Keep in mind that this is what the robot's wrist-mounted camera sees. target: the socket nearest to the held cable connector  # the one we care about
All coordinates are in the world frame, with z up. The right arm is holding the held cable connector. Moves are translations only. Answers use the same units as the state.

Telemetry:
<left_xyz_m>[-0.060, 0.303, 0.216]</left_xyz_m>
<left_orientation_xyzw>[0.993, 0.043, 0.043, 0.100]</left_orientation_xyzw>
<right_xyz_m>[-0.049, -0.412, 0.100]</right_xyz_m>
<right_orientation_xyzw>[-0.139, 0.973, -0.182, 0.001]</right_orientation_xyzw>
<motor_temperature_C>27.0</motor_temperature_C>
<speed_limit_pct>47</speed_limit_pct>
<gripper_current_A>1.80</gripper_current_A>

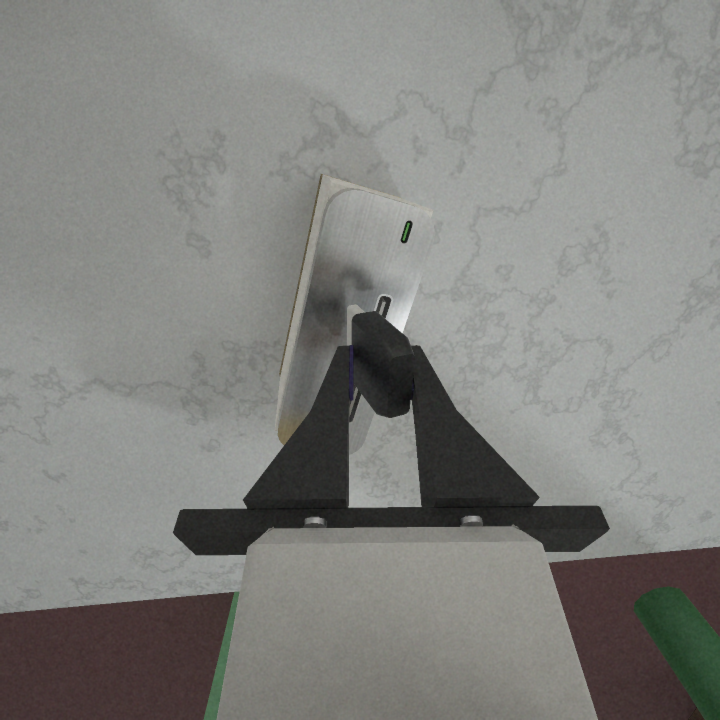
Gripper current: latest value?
1.80 A
